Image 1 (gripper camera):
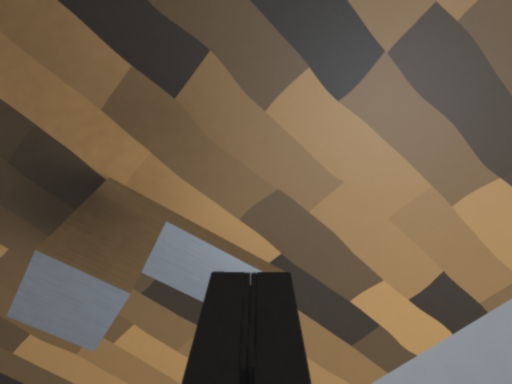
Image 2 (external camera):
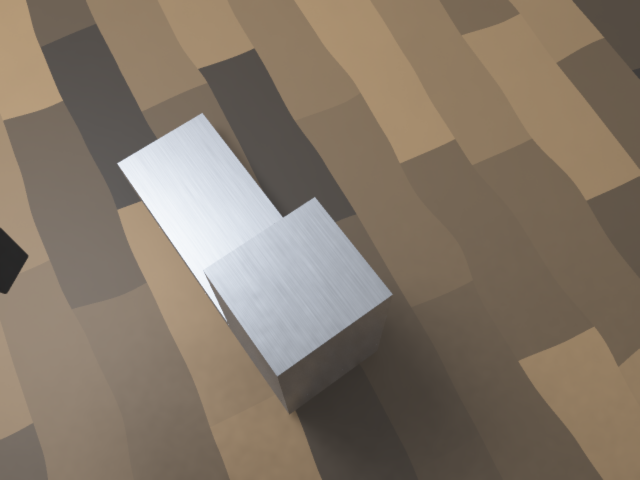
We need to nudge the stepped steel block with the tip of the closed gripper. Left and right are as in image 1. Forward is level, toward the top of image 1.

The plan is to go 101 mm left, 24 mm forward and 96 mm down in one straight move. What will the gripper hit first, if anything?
The table
